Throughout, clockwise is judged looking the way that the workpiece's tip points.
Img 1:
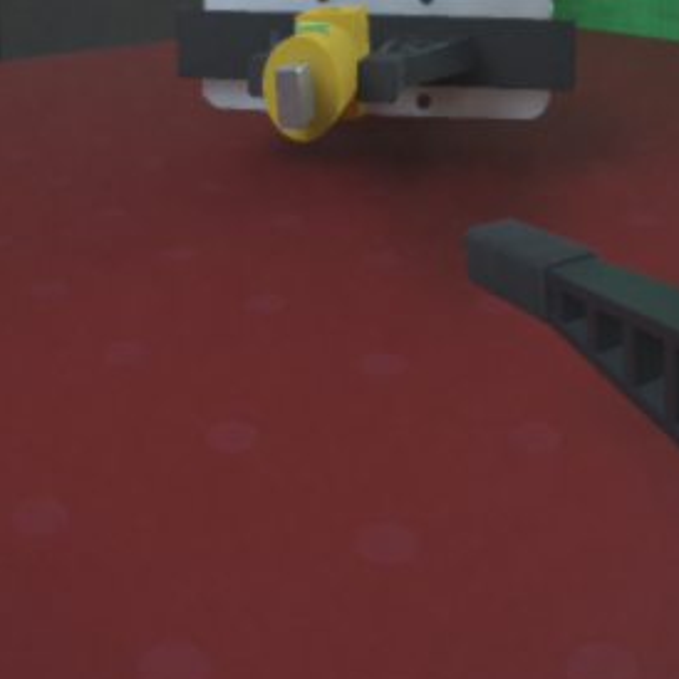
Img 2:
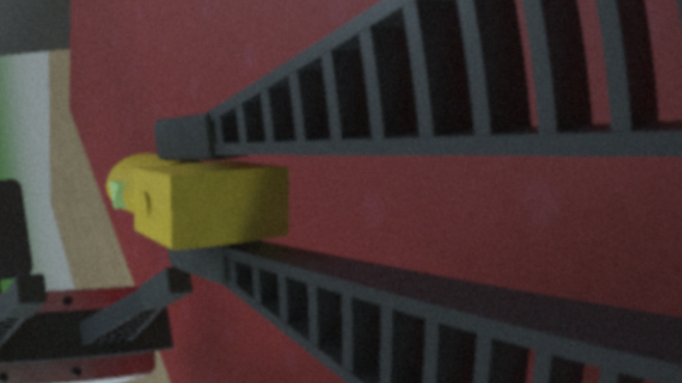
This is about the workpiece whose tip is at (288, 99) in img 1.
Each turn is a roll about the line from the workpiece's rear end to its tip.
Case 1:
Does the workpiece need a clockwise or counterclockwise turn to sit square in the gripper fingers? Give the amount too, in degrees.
counterclockwise, 4.2 degrees

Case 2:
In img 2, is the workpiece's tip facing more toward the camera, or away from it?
away
